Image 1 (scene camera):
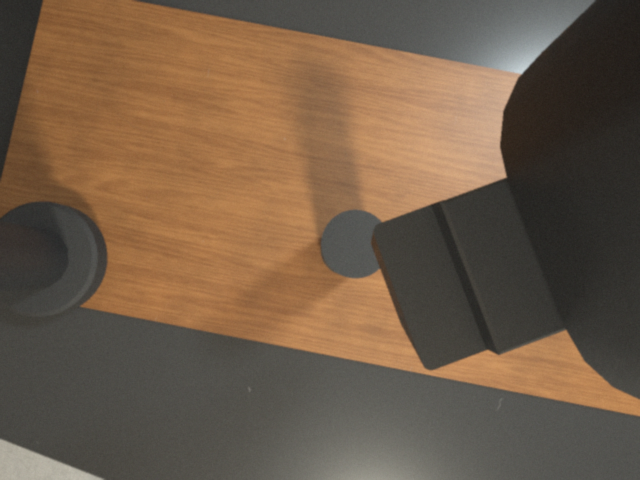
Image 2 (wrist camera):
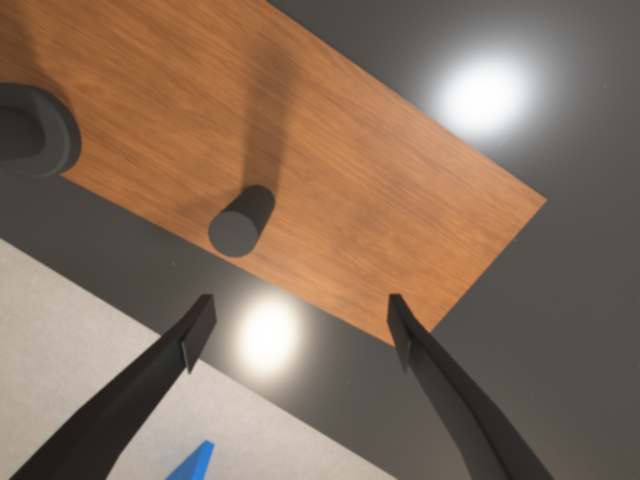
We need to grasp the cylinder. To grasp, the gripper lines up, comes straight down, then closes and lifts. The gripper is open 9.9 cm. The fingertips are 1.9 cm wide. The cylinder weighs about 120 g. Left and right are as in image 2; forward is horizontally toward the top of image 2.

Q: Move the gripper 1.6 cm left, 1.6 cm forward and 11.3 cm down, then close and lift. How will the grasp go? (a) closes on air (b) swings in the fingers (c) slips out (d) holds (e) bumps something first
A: e
